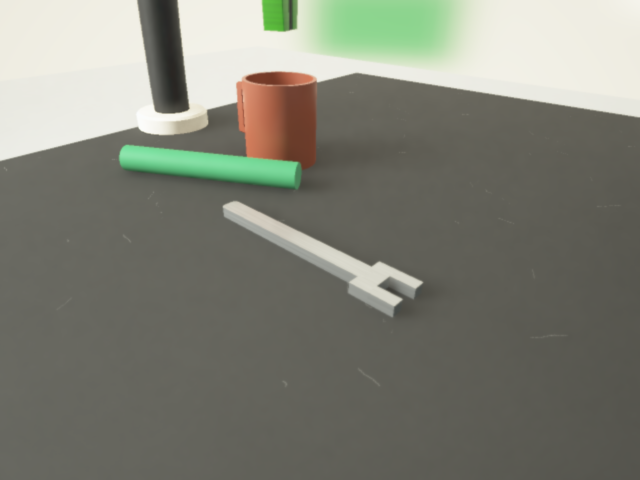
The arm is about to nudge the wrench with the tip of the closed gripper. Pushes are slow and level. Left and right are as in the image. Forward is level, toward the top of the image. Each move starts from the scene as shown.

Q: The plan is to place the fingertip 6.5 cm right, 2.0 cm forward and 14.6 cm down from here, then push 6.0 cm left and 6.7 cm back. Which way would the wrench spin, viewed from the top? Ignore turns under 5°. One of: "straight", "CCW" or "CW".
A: CW

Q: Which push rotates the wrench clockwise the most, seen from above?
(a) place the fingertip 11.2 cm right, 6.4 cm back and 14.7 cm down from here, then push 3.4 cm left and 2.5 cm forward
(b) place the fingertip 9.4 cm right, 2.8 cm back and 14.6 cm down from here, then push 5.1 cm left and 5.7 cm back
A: (b)

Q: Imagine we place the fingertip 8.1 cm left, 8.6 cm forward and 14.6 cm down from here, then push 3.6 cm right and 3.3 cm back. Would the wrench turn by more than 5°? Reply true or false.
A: false

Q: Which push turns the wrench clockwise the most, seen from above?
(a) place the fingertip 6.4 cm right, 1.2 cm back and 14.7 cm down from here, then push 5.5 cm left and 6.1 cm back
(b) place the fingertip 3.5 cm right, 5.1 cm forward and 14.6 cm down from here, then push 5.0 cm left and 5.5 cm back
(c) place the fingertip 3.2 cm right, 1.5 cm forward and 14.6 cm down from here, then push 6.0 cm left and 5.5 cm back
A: (a)

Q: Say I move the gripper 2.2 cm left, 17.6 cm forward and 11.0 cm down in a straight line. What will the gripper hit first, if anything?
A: The mug

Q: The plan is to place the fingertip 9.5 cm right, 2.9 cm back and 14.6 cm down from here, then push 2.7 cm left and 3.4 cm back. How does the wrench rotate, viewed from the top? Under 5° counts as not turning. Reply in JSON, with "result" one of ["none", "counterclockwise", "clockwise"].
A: {"result": "clockwise"}

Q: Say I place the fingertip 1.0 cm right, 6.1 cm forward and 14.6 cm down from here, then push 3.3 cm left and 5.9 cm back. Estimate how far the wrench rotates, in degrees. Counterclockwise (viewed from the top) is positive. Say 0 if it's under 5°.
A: 25

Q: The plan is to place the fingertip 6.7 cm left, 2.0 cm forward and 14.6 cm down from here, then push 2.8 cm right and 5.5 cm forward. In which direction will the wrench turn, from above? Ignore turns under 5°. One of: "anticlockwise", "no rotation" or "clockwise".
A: clockwise

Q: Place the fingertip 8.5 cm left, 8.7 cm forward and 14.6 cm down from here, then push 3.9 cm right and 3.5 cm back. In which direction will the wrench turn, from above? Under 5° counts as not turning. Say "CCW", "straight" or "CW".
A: straight
